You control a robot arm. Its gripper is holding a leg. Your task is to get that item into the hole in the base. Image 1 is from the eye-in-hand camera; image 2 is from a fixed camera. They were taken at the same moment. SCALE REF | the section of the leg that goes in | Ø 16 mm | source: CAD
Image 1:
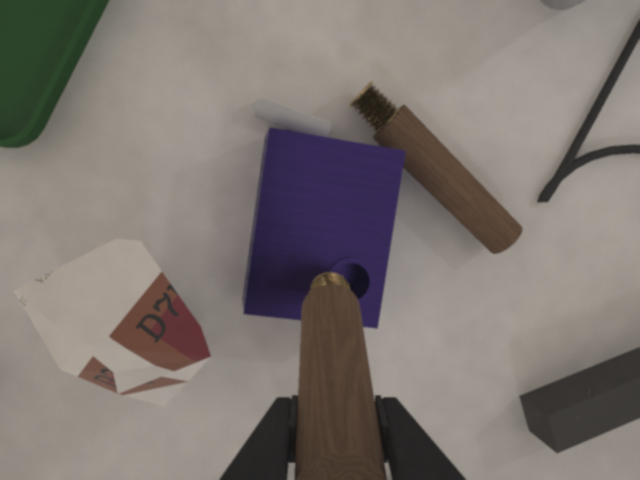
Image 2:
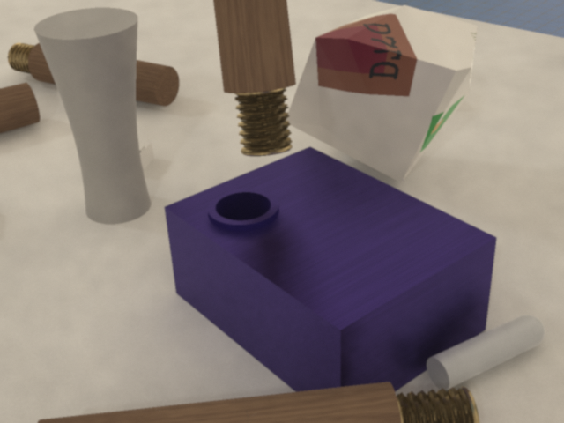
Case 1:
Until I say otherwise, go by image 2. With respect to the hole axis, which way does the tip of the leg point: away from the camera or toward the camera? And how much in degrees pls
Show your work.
If it were straight, the leg would be seen about 63° from end-on
It's seen about 79° from end-on
Its back end leans 79 - 63 = 16° away from the camera, so its tip points toward the camera
=> 16 deg toward
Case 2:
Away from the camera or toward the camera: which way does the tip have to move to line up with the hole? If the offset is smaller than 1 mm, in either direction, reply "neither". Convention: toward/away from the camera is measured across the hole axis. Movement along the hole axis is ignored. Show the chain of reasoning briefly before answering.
Image 2: tip at (266, 150), hole at (243, 205)
Image 1: tip at (329, 289), hole at (351, 282)
Let g be the gap along the axis, d the offset away from image 2's camera, and s the offset to the right in image 2
s ≈ 8.2 mm
In image 2 it looks 15.8 mm out along the axis: 0.86 g + 0.51 d - 0.01 s = 15.8
In image 1 it looks 7.5 mm across the axis (down is positive): 0.99 d - 0.12 s = 7.5
Solving: g = 13.4 mm, d = 8.6 mm
=> Toward
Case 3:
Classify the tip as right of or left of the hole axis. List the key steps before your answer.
Tip at (266, 150), hole at (243, 205)
Gap along the axis ≈ 13.4 mm
Pushed straight in, it lands at (269, 190)
Its miss has a component of 27.0 px right
Scale that way ≈ 3.31 px/mm
Offset = 27.0 / 3.31 = 8.2 mm
=> Right
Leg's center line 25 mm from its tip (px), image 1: (331, 318)
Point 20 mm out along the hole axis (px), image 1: (362, 290)
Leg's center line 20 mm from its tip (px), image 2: (259, 83)
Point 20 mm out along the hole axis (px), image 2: (238, 145)
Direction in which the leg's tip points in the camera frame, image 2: [0.10, 0.96, 0.26]
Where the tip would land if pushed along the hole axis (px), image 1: (323, 283)
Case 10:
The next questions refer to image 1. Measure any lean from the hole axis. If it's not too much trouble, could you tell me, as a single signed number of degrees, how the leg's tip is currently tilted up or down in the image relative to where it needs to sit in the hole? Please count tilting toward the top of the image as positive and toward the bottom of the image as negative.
+13°
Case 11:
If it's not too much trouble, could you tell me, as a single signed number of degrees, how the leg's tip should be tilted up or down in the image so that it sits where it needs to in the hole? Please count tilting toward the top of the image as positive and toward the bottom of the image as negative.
-13°
